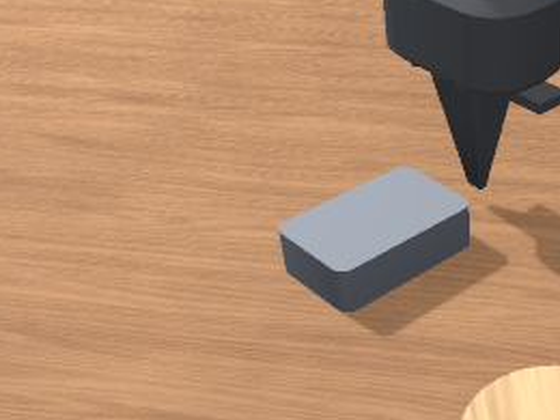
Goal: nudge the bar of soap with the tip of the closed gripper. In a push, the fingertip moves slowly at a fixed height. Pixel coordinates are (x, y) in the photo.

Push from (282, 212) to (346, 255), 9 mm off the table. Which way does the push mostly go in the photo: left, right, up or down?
right

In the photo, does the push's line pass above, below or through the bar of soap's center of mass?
Below it

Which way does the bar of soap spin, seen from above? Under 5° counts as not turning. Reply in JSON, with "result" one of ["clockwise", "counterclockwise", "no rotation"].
{"result": "counterclockwise"}
